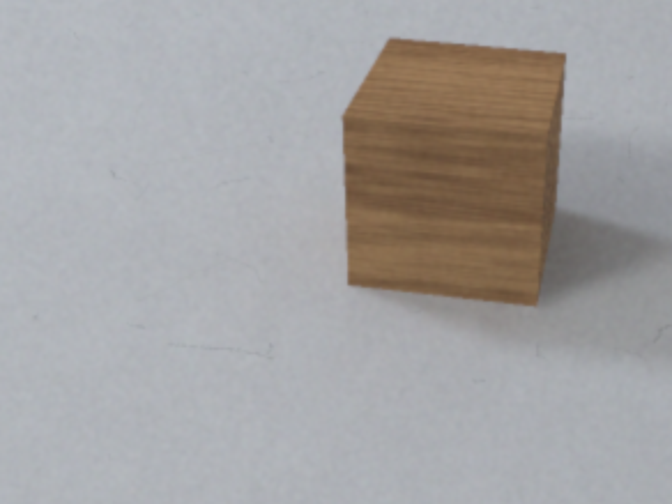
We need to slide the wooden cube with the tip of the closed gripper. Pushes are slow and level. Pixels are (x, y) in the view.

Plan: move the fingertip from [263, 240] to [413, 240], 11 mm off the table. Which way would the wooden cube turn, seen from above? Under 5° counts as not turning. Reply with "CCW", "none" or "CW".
CCW
